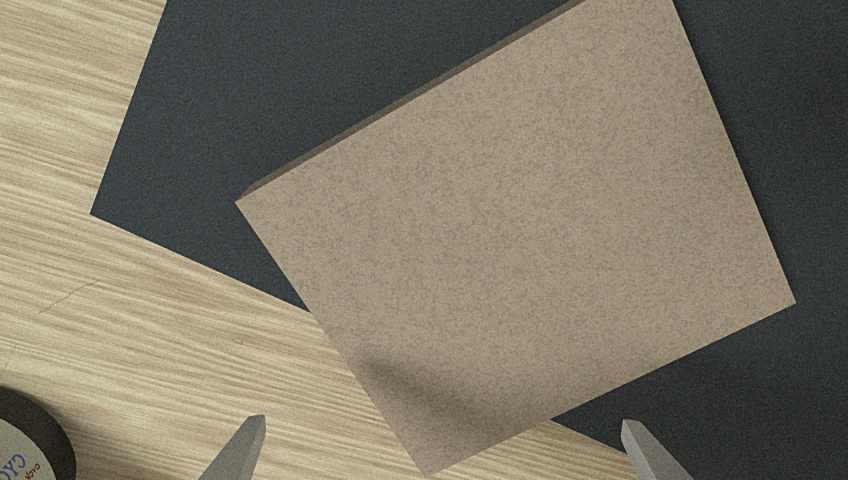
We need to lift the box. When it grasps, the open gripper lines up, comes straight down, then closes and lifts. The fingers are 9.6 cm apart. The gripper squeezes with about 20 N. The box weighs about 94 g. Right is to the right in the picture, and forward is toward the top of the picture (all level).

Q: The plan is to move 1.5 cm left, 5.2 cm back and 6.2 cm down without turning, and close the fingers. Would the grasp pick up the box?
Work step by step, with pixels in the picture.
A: Open fingertips: [270, 442] and [521, 445]
Their height above the table: 1.0 cm
Way in: clear.
The fingers overlap it by 1.2 cm from their tips.
They meet a corner or a slope.
That's too steep for friction to hold.
Answer: No.

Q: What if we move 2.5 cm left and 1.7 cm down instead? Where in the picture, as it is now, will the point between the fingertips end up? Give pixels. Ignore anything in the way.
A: [355, 391]

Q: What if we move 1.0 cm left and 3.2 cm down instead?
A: [409, 365]

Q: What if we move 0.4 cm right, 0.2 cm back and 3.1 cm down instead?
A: [452, 370]
